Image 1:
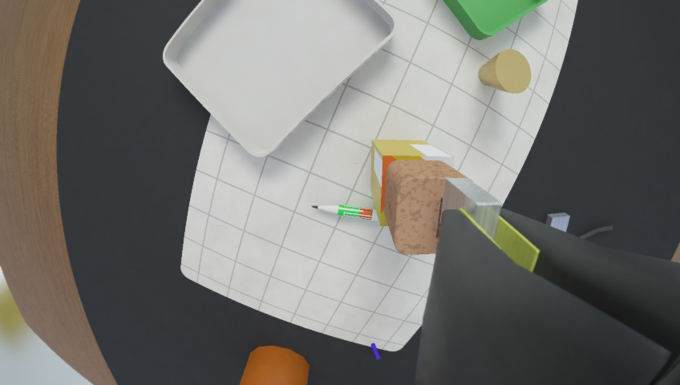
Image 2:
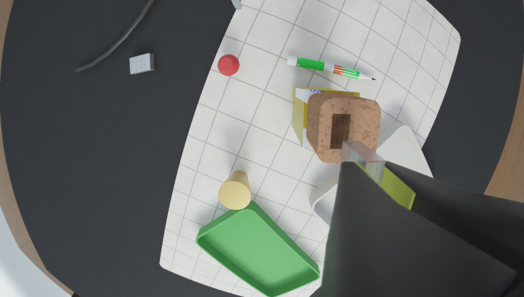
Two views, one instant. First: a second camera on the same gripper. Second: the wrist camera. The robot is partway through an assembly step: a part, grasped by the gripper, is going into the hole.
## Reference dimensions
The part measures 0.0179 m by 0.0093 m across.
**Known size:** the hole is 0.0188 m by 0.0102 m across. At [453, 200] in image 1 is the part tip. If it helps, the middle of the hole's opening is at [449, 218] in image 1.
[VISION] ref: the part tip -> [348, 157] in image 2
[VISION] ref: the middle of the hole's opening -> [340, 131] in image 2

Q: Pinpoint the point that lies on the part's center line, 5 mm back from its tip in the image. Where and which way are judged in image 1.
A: [457, 204]
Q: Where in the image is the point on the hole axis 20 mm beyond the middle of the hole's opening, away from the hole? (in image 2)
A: [354, 142]
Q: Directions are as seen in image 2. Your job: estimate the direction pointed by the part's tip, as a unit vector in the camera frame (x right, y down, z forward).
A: [0.03, -0.31, 0.95]
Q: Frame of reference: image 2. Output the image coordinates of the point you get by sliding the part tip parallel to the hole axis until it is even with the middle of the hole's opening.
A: [343, 152]
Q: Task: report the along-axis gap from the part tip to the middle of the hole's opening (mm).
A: 8
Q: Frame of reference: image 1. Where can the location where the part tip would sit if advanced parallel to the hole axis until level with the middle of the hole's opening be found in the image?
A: [446, 193]
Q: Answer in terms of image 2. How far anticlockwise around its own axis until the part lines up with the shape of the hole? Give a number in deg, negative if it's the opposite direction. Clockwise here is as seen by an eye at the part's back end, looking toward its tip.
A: 0
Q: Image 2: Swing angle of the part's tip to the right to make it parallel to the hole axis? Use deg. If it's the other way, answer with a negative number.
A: 0
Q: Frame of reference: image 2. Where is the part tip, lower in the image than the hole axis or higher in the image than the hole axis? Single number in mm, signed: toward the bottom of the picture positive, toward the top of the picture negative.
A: 11
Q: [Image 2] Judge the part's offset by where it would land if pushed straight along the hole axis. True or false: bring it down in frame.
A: False
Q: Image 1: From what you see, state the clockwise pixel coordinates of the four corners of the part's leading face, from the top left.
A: [445, 178], [465, 179], [459, 219], [440, 220]
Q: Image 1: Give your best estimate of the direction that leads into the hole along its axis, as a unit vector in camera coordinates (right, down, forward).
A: [0.03, -0.31, 0.95]
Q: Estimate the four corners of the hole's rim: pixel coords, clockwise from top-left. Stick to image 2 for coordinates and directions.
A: [332, 113], [350, 114], [347, 149], [329, 149]
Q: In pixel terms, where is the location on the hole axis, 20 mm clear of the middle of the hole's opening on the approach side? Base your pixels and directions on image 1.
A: [467, 239]
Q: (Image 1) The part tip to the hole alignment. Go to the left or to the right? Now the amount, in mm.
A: 3 mm right
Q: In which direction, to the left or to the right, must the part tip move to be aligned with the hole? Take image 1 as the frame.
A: Right
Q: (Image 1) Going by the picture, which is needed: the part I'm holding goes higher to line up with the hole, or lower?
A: lower
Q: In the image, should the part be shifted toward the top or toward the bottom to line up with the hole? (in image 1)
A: Toward the bottom
